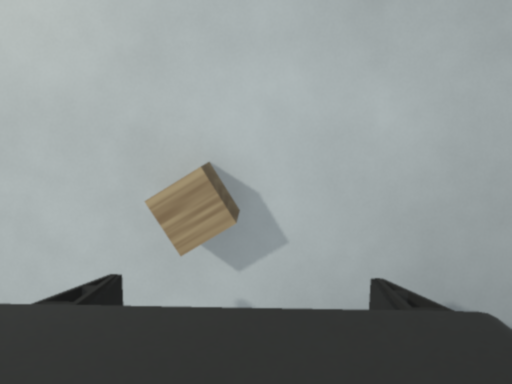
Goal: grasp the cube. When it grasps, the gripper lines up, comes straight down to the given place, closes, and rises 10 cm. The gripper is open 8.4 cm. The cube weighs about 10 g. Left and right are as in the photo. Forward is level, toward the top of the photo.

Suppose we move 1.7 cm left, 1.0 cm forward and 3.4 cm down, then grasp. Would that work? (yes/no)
no

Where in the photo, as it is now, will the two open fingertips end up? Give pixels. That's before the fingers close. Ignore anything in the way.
[110, 236] and [307, 239]
